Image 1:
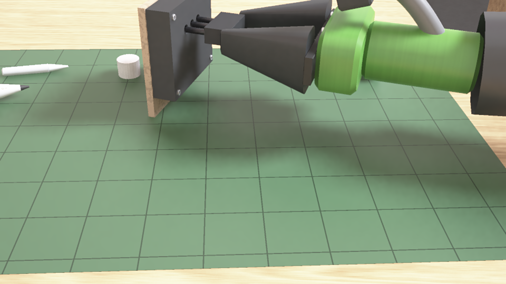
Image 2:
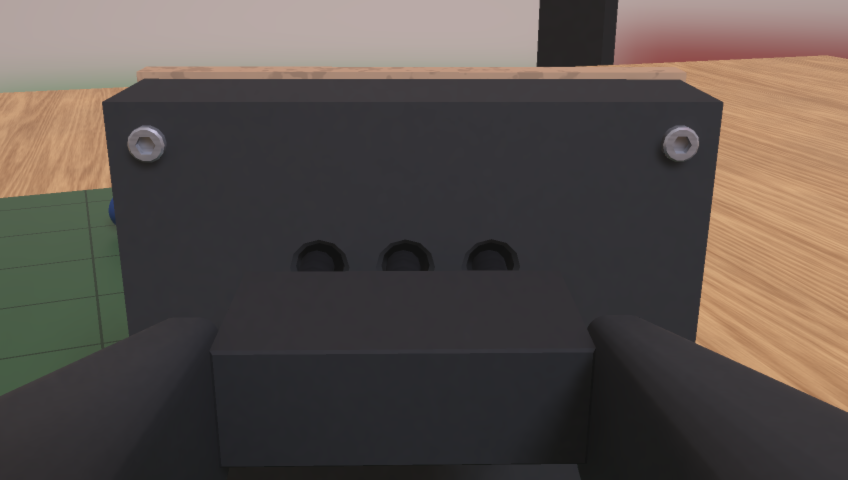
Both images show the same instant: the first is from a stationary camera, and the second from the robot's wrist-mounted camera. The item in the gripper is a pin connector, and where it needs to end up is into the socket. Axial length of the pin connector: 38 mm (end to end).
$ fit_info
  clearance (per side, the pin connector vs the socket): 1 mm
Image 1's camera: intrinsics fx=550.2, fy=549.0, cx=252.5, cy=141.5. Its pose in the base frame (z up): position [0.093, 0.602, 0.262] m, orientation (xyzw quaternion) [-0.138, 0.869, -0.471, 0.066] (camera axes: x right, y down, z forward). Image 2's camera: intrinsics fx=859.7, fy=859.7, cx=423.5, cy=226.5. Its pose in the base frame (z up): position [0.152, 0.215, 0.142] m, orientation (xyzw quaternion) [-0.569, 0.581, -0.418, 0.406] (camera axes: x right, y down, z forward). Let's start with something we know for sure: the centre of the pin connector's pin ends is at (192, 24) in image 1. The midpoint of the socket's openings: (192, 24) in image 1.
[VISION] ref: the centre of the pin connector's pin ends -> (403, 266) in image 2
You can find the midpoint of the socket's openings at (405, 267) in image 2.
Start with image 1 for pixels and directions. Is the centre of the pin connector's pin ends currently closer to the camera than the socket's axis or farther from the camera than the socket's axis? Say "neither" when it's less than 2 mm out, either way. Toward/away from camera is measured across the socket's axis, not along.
neither

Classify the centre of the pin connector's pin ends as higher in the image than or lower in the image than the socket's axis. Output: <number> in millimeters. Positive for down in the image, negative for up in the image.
-0.1
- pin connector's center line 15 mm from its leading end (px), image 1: (209, 26)
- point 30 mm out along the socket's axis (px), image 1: (227, 29)
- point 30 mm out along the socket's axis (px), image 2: (406, 369)
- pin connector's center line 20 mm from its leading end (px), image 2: (403, 328)
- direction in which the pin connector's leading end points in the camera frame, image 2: [-0.02, -0.32, 0.95]
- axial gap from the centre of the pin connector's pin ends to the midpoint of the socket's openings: 0.2 mm
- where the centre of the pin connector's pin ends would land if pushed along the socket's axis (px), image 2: (403, 265)
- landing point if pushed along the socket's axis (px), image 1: (191, 24)
